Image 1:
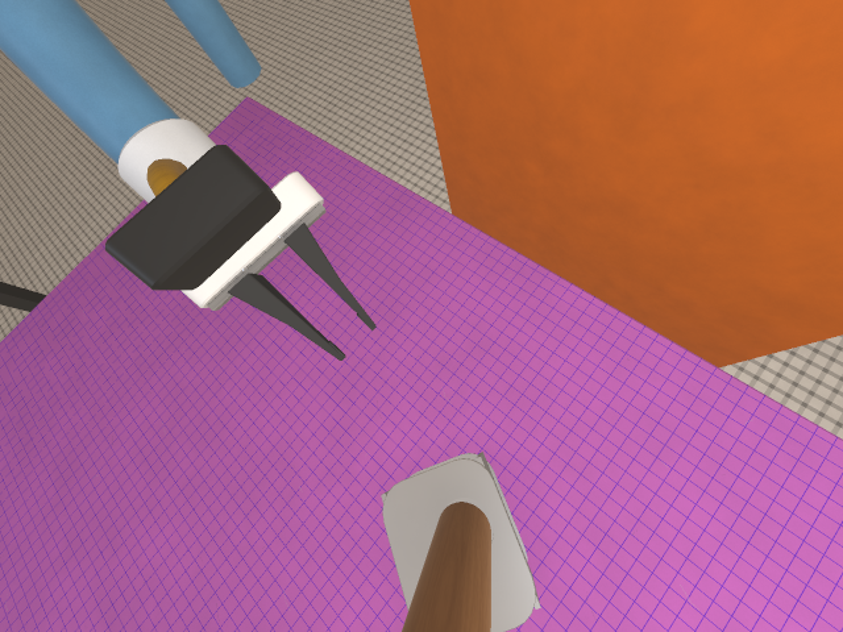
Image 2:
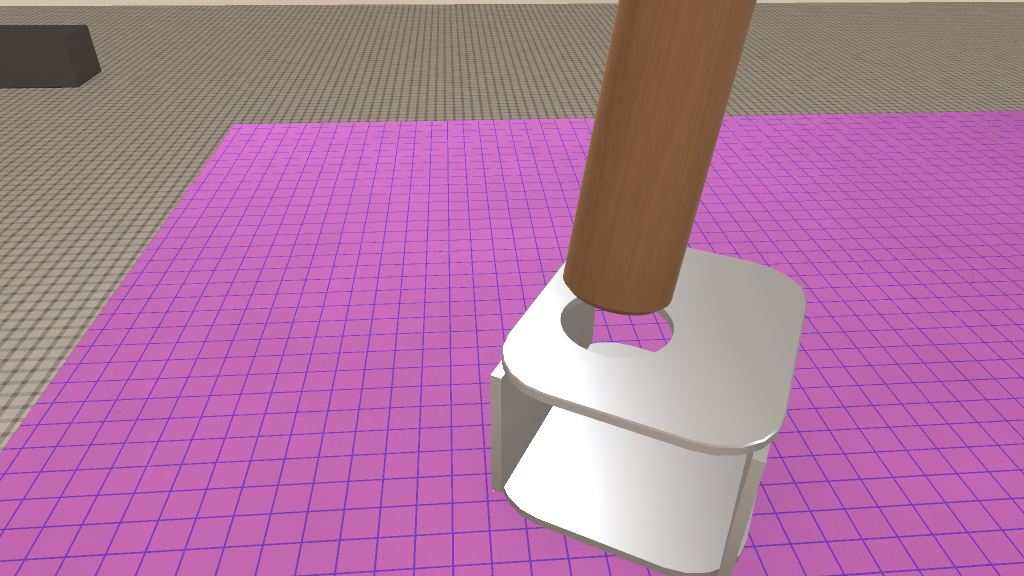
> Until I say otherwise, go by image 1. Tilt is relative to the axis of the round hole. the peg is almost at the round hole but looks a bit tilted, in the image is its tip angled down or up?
its tip is angled up.

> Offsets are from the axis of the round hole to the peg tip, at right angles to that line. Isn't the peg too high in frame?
Yes
